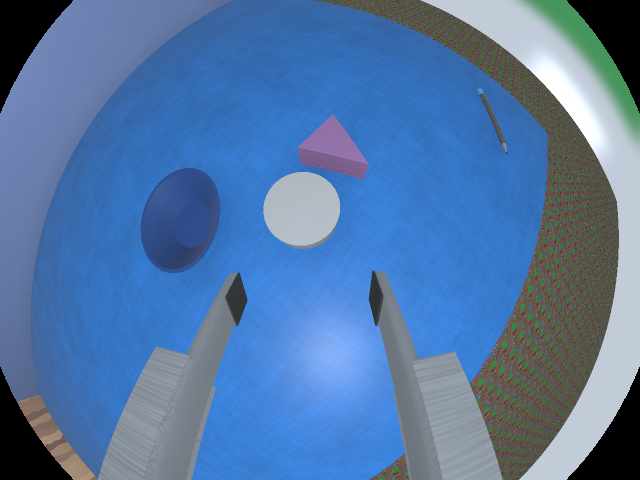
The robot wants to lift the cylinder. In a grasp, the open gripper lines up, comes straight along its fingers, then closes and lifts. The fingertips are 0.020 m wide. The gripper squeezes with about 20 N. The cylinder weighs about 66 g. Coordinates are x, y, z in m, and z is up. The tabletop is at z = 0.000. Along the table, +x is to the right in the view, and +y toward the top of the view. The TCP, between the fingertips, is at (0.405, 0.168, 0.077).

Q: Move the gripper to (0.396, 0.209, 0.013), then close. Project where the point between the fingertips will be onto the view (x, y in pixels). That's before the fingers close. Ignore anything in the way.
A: (302, 231)

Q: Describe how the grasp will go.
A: It's held firmly, and lifts cleanly.
